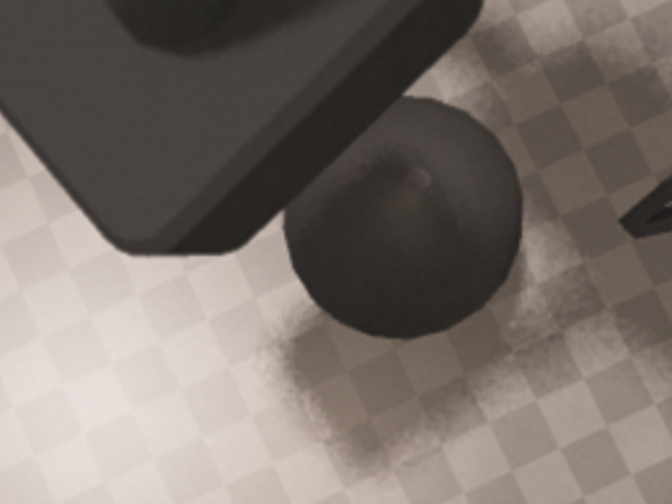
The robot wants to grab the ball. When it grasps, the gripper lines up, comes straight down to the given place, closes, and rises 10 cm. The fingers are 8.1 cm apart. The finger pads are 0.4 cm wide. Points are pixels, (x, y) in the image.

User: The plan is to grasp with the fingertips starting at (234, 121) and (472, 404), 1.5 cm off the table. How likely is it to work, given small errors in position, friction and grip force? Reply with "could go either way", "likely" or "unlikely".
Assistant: could go either way
